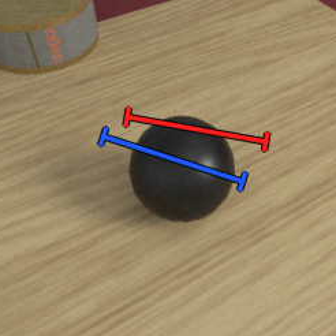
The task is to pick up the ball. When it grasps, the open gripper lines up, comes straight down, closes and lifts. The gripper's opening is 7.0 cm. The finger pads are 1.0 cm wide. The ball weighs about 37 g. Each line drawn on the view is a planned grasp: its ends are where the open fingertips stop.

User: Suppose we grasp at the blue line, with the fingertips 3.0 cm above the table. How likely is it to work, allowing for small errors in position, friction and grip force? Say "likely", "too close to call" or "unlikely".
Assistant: likely
